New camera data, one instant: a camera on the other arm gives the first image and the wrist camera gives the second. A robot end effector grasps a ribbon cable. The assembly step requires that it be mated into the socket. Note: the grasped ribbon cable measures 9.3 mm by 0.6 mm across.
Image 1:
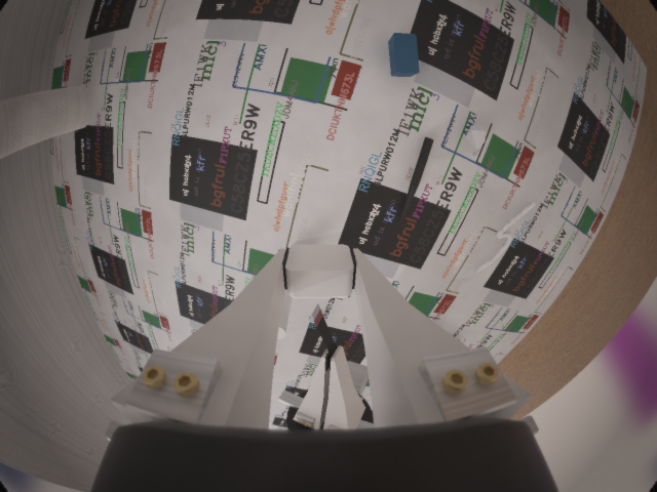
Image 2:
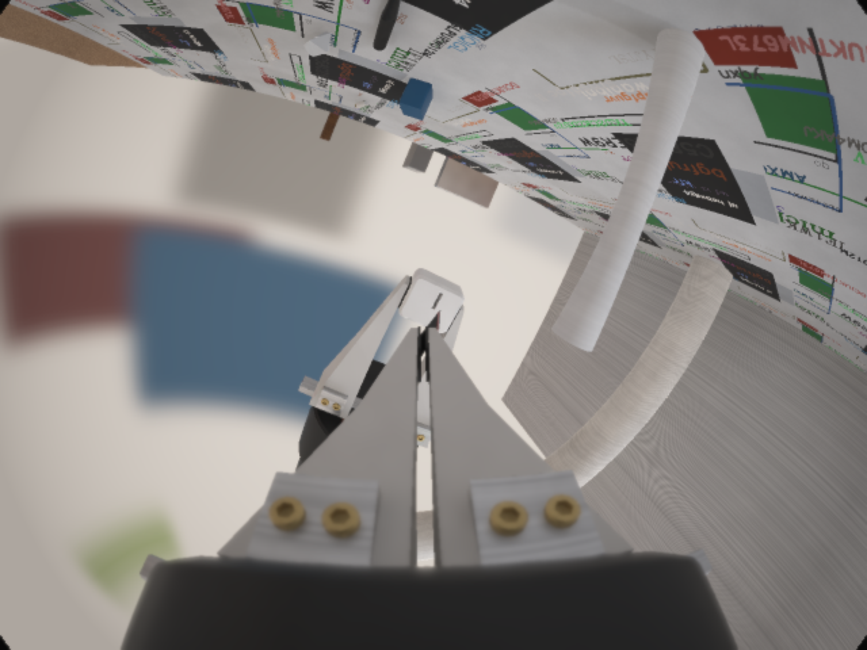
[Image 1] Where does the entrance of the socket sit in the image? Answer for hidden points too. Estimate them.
(316, 279)
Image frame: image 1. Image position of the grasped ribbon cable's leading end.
(314, 309)
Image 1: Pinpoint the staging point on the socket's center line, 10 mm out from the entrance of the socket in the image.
(317, 294)
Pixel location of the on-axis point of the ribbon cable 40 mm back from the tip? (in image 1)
(331, 347)
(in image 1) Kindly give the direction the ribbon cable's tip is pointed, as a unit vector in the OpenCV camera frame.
[-0.25, -0.82, -0.52]
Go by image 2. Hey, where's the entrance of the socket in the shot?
(437, 301)
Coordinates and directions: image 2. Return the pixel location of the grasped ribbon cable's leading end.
(439, 319)
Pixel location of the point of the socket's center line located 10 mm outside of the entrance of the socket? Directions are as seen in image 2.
(438, 308)
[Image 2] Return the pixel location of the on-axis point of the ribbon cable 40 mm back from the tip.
(425, 339)
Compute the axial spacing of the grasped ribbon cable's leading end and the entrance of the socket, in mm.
19.5 mm
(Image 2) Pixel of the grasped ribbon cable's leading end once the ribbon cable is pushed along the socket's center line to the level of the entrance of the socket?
(437, 304)
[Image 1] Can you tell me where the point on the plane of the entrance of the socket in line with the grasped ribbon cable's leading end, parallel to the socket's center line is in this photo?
(314, 281)
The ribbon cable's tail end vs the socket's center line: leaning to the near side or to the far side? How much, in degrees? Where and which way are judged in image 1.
far side, 7°
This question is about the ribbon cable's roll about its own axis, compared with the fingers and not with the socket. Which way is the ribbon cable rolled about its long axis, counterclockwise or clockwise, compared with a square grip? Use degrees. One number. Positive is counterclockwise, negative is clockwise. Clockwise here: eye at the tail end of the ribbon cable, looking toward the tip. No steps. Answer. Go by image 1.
-3
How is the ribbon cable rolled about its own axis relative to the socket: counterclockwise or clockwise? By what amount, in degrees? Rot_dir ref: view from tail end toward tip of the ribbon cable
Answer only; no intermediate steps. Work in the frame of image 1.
counterclockwise, 25°
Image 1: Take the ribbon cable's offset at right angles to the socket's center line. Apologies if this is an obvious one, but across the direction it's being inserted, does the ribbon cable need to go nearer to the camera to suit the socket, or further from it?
further
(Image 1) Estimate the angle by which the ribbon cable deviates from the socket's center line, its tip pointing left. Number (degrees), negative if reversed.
15
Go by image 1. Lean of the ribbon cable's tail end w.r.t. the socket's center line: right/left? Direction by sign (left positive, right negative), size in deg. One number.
-15
